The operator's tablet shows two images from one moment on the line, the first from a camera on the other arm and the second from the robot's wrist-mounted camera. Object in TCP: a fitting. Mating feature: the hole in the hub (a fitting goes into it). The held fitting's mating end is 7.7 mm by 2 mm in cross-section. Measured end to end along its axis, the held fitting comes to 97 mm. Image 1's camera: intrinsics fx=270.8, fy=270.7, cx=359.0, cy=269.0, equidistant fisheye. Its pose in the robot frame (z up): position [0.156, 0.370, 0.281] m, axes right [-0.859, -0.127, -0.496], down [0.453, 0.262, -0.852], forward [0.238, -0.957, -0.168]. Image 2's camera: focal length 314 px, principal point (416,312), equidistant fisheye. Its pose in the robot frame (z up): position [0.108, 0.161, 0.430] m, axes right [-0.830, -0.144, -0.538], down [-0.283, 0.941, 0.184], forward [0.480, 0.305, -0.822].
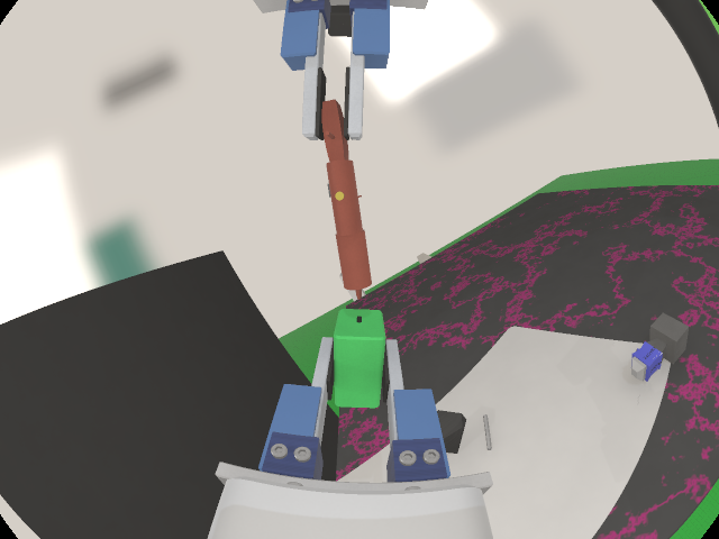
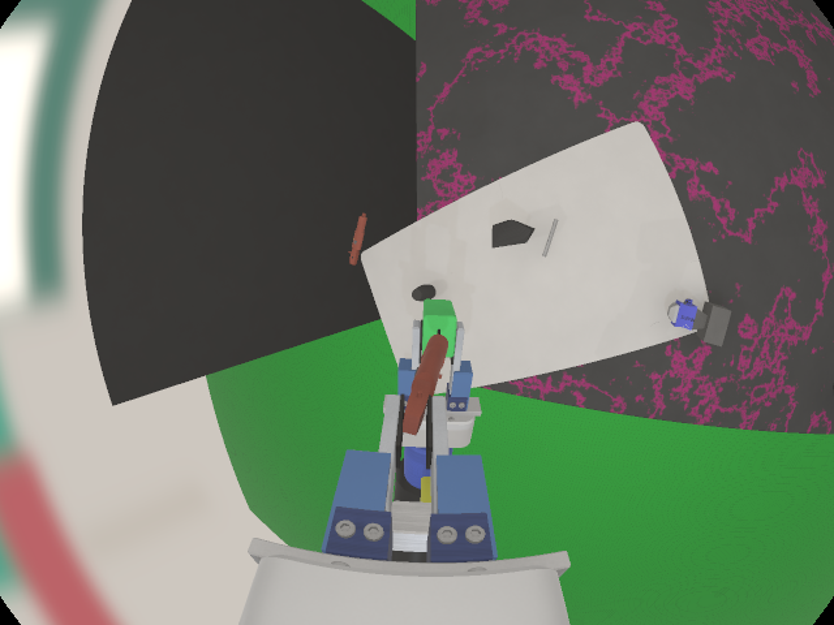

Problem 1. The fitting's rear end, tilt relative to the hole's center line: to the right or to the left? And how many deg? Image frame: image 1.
Left, 10°
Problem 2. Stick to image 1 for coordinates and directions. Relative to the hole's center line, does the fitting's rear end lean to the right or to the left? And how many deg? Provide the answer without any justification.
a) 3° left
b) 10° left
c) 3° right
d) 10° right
b
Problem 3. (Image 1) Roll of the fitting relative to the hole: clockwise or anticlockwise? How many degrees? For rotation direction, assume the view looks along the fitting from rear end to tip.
Can't tell exactly from this view: somewhere between 35° clockwise and 3° clockwise. I'd look again from closer, or from another side.
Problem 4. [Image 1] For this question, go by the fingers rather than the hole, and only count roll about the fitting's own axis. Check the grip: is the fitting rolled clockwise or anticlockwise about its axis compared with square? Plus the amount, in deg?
Can't tell exactly from this view: probably between 19° clockwise and 12° anticlockwise. I'd look again from closer, or from another side.
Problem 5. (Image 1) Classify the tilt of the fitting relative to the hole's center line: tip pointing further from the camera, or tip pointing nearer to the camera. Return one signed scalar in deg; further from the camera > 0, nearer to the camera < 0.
0
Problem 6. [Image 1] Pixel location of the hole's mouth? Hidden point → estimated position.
(359,319)
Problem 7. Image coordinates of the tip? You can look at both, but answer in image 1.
(359,297)
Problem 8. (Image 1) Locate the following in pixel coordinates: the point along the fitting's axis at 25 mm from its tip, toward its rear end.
(352,249)
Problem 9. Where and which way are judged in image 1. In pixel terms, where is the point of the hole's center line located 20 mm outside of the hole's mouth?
(360,283)
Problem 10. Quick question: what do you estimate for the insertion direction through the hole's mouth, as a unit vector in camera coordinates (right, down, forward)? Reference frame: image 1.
[-0.03, 0.96, 0.27]
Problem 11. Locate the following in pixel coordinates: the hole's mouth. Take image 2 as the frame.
(438,334)
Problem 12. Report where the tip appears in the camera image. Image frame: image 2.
(439,340)
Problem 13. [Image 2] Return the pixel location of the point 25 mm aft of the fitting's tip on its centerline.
(434,355)
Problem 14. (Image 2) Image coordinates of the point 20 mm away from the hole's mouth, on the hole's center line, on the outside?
(440,345)
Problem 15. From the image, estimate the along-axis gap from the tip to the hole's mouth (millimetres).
12.2 mm
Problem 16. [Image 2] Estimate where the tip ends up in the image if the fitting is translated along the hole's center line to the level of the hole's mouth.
(438,333)
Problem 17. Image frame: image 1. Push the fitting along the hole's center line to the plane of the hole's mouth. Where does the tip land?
(359,319)
